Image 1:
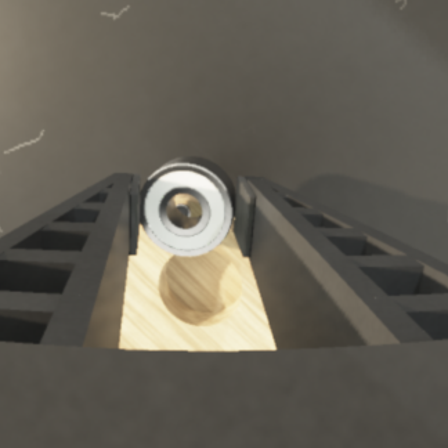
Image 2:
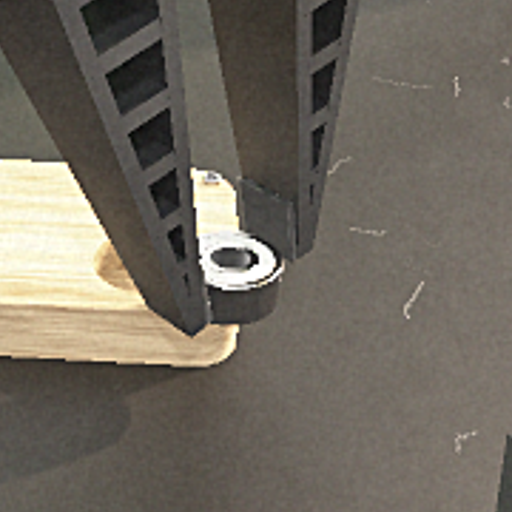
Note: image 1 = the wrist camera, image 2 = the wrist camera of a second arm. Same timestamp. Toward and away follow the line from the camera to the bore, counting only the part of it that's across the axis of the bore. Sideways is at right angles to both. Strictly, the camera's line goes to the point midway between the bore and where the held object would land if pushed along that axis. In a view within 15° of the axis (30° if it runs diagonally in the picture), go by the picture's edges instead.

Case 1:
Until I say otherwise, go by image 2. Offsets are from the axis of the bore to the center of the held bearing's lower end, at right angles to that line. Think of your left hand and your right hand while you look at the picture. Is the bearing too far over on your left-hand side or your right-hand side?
It's too far over on the right-hand side.
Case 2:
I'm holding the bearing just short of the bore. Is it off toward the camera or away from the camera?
It's off toward the camera.
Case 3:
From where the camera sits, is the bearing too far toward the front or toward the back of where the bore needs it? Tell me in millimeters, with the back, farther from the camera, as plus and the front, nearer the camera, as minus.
-15.4 mm
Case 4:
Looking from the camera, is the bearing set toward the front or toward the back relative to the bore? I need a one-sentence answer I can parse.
It is set toward the front.
